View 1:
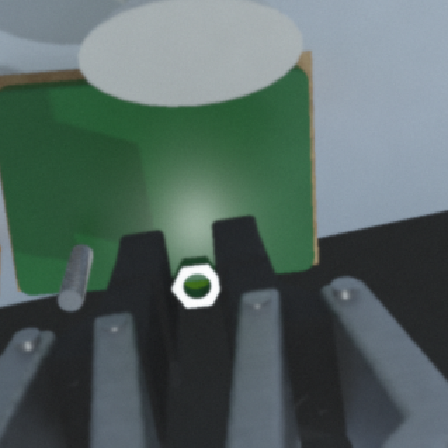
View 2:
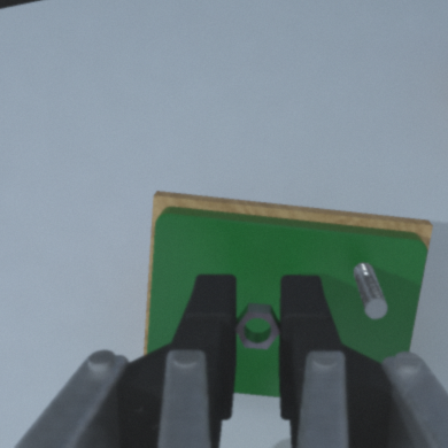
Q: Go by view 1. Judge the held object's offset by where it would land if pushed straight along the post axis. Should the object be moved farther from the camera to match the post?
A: Yes
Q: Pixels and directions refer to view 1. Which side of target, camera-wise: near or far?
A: Near.
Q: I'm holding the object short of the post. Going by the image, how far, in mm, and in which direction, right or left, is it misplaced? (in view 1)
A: 28 mm, right
